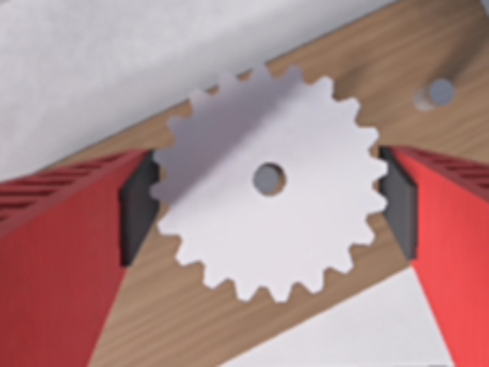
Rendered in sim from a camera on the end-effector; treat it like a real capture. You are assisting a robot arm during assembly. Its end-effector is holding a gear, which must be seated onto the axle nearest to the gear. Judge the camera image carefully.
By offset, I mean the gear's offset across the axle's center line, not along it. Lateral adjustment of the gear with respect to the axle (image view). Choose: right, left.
Left
